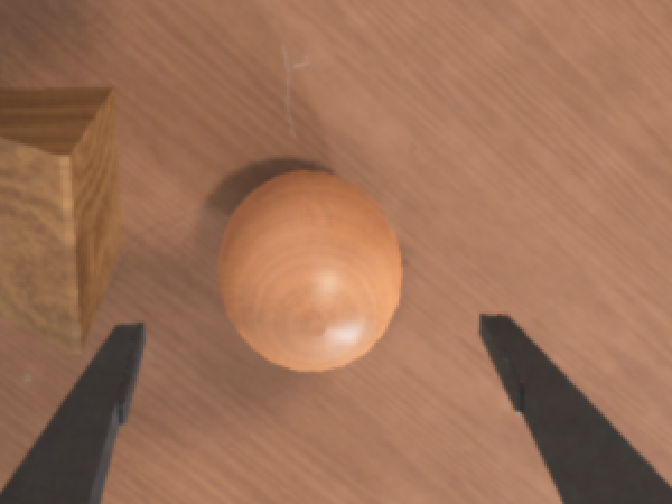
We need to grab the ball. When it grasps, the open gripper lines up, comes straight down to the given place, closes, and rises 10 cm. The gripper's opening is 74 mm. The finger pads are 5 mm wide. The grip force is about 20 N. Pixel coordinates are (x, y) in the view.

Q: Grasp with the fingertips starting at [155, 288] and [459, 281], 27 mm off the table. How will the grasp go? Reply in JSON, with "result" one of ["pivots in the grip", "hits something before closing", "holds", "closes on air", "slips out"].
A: {"result": "holds"}
